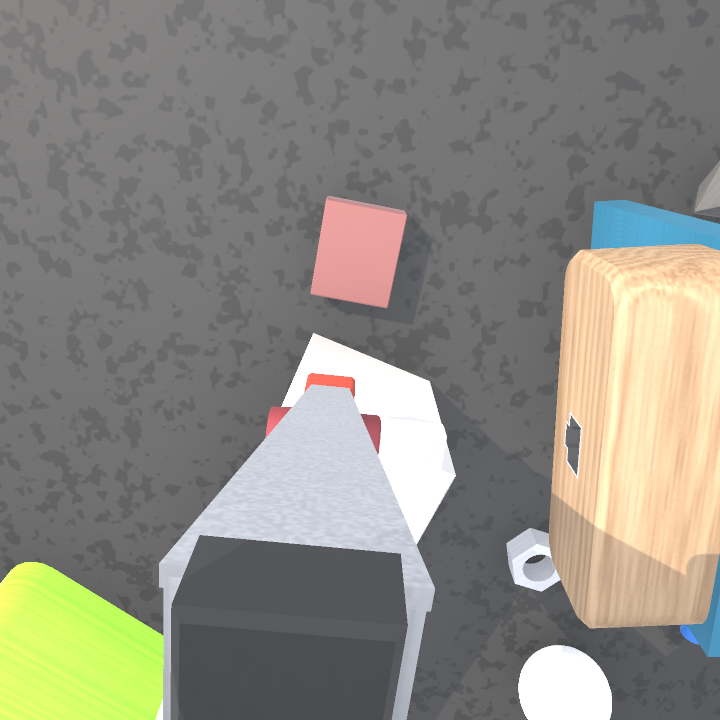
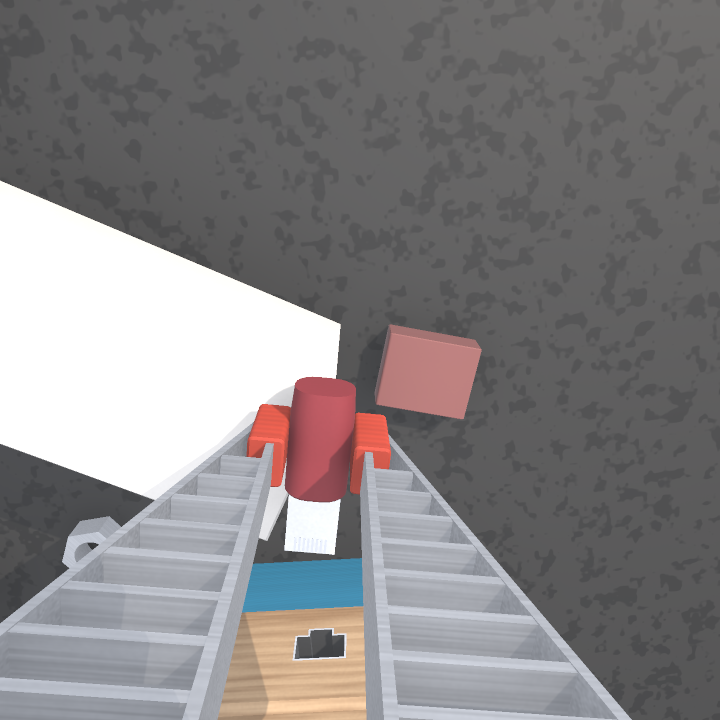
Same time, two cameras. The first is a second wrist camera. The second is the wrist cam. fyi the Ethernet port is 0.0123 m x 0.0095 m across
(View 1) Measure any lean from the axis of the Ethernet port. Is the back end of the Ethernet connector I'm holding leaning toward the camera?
Yes.
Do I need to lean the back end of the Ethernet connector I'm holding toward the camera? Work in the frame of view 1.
No.
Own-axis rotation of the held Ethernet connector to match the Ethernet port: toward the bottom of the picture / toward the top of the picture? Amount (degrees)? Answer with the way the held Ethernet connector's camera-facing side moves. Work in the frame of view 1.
1° down
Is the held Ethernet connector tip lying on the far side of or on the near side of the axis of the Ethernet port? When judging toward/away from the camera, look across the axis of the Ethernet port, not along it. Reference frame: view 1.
Near side
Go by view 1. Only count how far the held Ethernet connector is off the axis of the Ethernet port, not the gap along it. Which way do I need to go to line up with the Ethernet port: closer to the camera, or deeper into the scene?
Deeper into the scene.
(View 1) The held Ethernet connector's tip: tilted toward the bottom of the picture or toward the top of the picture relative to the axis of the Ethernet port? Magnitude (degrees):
8° down
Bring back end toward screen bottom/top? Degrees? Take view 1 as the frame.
Toward screen bottom, 8°
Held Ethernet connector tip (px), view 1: (441, 452)
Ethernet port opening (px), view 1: (573, 444)
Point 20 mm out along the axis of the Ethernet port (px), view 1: (487, 449)
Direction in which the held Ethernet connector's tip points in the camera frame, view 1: [0.99, 0.10, 0.04]
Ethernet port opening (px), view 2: (320, 646)
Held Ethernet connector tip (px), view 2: (310, 544)
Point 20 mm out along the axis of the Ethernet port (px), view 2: (313, 580)
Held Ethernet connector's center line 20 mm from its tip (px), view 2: (317, 469)
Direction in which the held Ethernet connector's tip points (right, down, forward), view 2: [-0.11, 0.94, 0.31]
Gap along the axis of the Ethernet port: 30.8 mm
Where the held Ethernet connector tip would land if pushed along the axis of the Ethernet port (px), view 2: (320, 649)
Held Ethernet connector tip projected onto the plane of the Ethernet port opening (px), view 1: (574, 446)
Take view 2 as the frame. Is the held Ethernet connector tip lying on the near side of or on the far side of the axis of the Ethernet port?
Near side
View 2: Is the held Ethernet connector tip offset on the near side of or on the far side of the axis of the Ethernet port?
Near side
